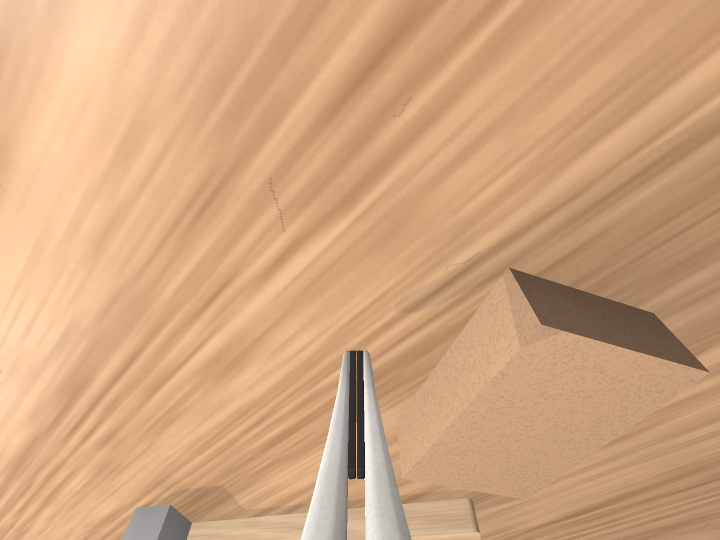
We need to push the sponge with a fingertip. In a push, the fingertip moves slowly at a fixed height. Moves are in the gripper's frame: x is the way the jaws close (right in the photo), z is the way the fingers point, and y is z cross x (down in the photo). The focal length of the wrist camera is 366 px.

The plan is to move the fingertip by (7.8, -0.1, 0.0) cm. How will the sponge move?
It slides, and turns clockwise by about 35° (seen from above).

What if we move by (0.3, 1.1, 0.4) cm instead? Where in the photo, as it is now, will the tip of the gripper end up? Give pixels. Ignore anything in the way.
(363, 366)

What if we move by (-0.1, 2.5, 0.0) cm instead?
(353, 394)

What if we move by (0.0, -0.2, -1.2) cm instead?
(356, 378)

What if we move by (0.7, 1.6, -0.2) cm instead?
(373, 385)
